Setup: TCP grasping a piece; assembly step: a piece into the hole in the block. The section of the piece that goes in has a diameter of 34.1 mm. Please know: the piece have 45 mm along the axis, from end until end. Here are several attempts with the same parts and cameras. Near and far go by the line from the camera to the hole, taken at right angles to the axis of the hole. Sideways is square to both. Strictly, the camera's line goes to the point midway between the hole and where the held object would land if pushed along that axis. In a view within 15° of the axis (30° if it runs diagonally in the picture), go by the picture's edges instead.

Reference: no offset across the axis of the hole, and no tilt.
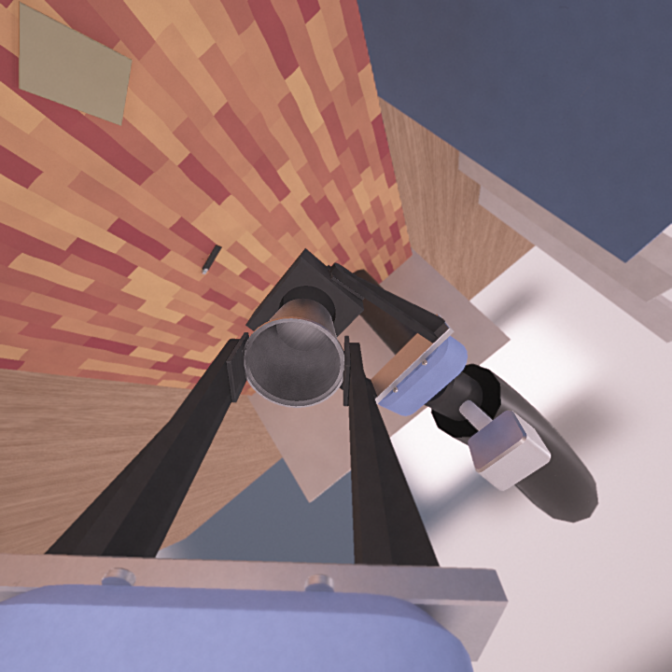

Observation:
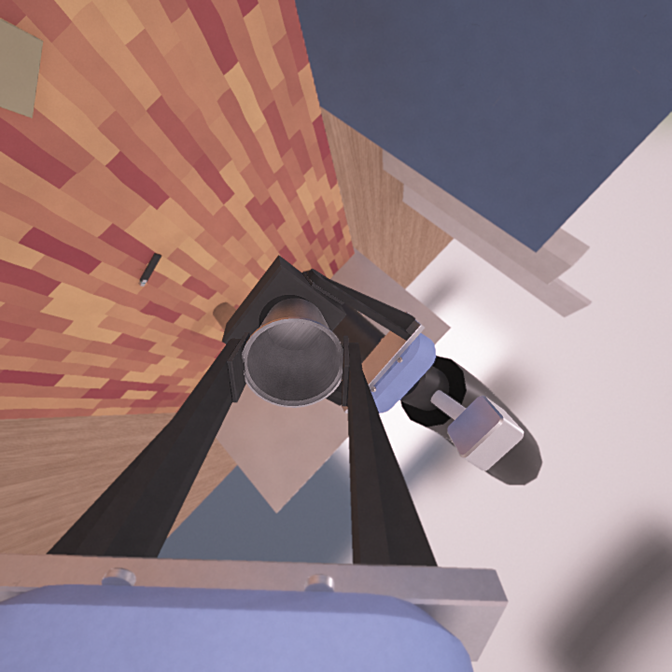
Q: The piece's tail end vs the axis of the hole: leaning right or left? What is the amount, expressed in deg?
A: 5.5° left
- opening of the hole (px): x=289, y=323
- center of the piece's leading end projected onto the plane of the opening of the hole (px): x=293, y=318
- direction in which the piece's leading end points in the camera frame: [-0.10, -0.44, 0.89]

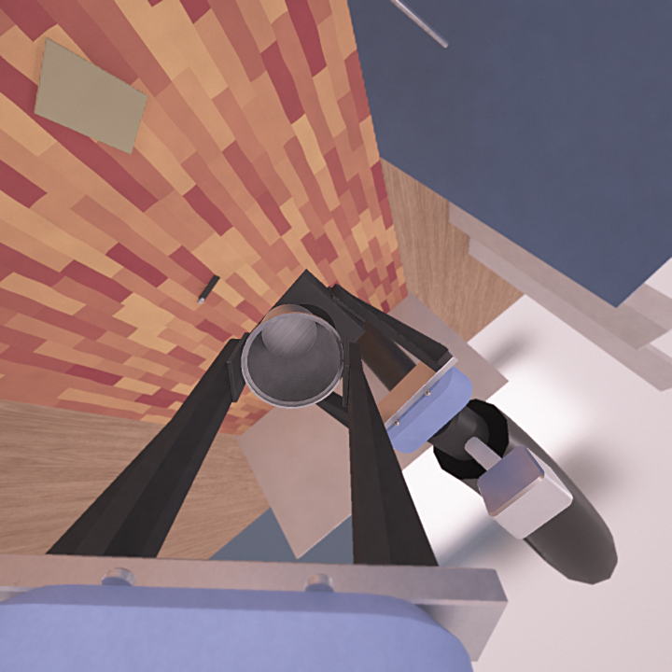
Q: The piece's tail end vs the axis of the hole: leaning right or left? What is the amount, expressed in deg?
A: 10.9° right
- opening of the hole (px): x=305, y=333
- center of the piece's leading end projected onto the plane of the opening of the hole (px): x=291, y=329
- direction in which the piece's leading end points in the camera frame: [-0.19, -0.33, 0.93]

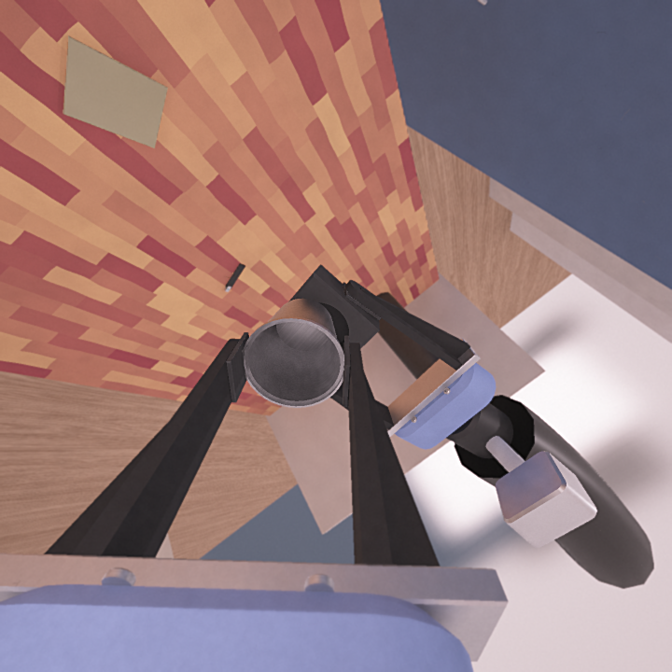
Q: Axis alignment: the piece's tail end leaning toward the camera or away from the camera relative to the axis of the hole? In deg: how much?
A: 1.6° away
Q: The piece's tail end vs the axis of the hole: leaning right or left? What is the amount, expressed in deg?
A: 6.4° right
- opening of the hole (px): x=318, y=332
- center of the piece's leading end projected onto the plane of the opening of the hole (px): x=305, y=323
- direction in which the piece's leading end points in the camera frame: [0.01, -0.44, 0.90]

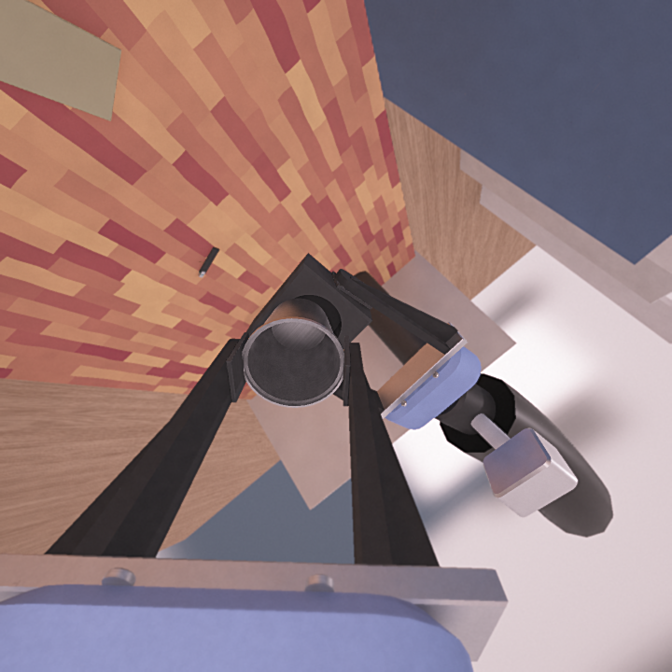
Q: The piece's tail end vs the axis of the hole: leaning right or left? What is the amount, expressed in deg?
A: 3.5° right
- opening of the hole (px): x=310, y=324
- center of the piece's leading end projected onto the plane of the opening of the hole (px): x=299, y=325
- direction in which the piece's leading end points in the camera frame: [-0.05, -0.44, 0.90]

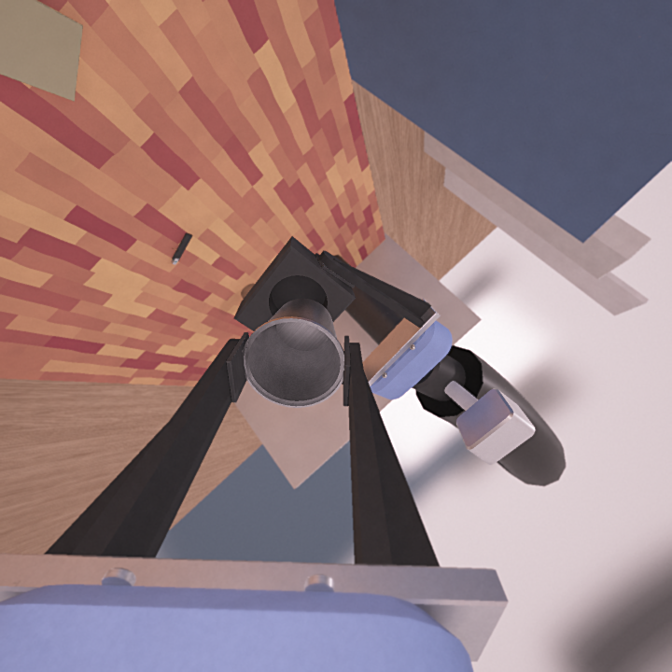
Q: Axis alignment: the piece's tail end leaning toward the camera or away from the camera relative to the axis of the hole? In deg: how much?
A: 2.2° toward
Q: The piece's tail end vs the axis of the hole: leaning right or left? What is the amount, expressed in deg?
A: 5.9° left
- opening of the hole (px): x=298, y=303
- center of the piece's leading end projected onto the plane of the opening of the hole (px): x=304, y=312
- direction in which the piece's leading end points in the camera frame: [0.01, -0.44, 0.90]

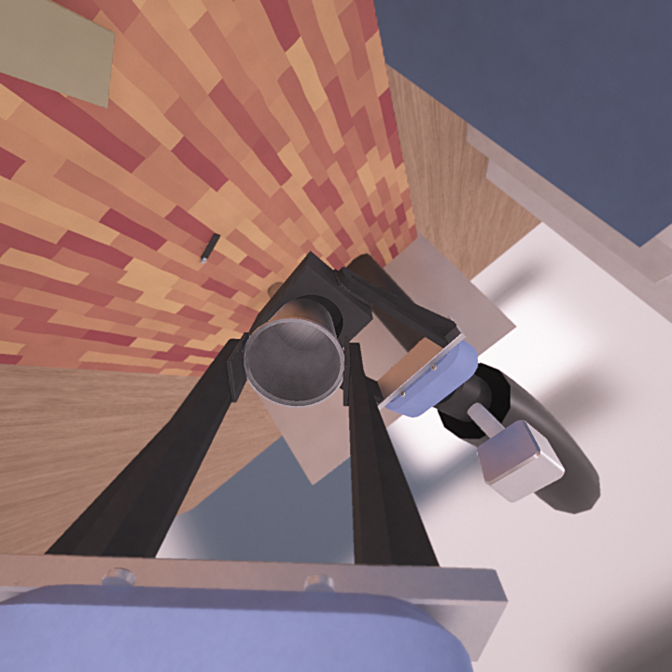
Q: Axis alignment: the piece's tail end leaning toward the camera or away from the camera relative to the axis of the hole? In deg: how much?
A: 4.1° toward
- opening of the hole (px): x=312, y=322
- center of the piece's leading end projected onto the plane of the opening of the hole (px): x=305, y=320
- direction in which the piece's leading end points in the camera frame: [0.01, -0.44, 0.90]
